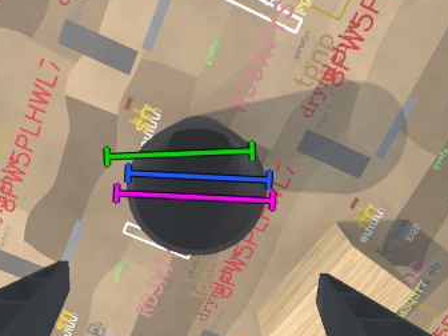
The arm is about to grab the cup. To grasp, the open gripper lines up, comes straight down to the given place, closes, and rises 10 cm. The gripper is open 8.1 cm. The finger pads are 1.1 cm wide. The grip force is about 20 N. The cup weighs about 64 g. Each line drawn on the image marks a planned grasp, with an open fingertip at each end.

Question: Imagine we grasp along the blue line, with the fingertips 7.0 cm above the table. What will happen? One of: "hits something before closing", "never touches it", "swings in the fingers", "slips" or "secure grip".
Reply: secure grip
